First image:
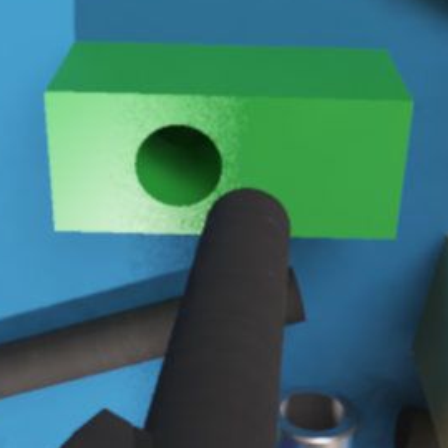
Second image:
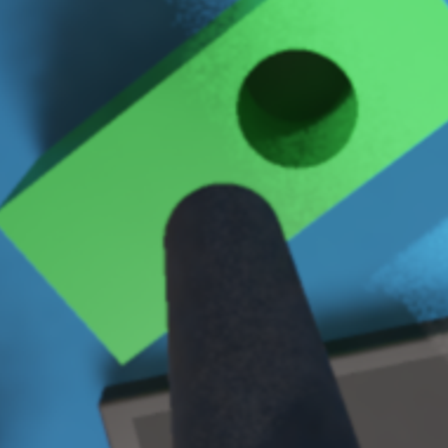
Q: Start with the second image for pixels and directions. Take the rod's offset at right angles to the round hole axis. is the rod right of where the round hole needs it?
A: no
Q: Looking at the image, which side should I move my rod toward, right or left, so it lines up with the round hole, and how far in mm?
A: Right, 9 mm
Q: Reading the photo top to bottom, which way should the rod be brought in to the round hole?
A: Toward the top
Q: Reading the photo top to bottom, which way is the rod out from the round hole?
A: Toward the bottom
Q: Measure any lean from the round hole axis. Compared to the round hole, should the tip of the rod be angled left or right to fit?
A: Right.
